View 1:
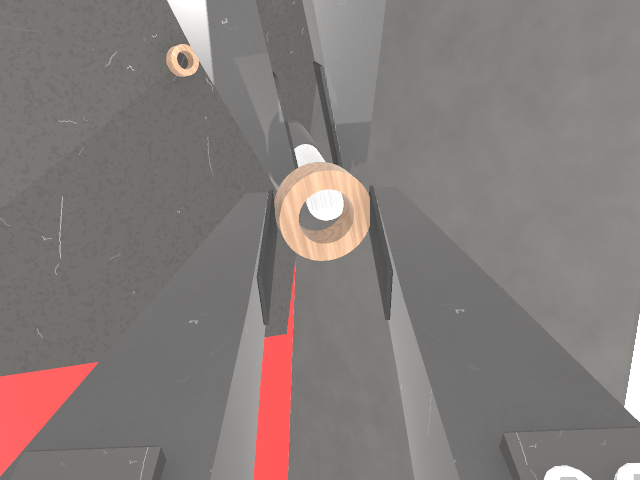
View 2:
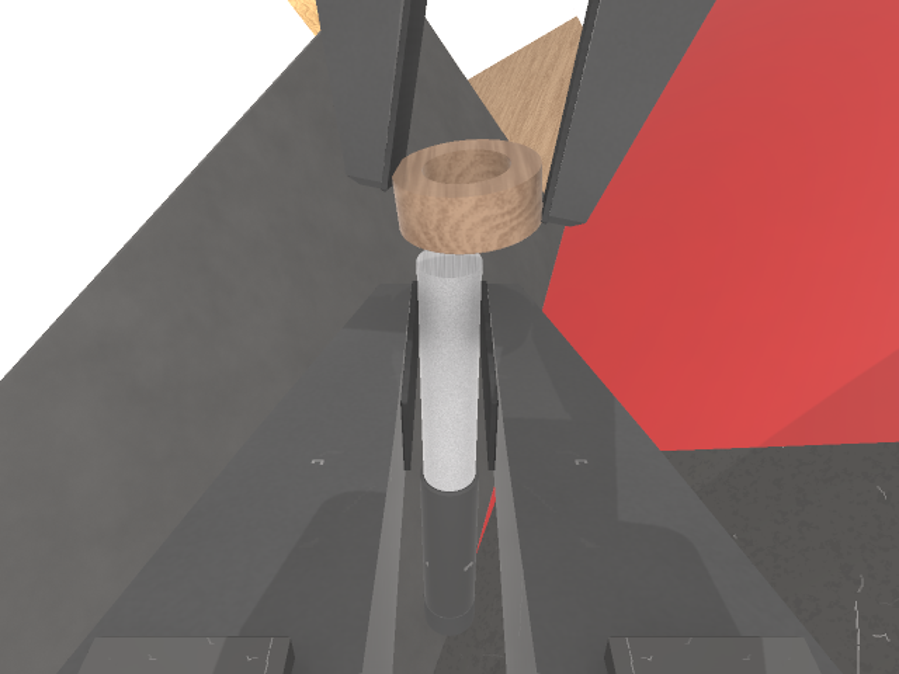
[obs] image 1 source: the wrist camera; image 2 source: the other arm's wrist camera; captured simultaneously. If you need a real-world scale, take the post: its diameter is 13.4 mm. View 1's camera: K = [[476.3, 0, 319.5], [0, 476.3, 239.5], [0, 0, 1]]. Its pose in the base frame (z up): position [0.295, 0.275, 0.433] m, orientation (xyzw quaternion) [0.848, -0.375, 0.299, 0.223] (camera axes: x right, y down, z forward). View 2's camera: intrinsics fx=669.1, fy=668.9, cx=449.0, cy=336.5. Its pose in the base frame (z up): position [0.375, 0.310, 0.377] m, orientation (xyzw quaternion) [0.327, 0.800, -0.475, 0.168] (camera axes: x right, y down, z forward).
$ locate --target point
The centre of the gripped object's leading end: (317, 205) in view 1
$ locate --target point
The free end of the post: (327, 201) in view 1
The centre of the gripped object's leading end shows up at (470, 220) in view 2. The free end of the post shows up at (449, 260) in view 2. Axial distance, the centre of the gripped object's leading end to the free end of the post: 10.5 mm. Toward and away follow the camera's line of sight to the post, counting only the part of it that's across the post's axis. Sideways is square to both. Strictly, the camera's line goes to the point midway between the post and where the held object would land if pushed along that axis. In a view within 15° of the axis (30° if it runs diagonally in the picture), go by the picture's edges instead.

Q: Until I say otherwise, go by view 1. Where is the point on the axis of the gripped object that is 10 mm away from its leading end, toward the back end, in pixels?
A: (326, 216)
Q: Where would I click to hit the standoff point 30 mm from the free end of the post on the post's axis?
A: (344, 234)
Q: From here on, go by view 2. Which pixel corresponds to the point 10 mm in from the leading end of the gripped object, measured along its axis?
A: (466, 170)
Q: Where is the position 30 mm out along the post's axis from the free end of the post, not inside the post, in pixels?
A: (449, 112)
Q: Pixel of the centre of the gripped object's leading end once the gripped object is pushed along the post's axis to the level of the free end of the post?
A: (469, 268)
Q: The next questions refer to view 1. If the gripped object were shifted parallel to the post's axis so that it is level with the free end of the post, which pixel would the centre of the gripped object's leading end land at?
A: (313, 195)
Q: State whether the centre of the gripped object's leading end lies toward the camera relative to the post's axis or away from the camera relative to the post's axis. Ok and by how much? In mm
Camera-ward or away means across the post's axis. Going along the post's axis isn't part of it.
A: toward, 3.8 mm
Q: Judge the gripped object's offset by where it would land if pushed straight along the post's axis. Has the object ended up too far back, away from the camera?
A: No
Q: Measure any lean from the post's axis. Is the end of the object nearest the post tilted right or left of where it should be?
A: left
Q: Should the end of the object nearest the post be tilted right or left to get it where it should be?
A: right
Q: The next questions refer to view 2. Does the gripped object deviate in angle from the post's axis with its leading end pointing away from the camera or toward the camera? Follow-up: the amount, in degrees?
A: toward, 1°
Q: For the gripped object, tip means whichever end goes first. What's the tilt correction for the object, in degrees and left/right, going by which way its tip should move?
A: 5° left
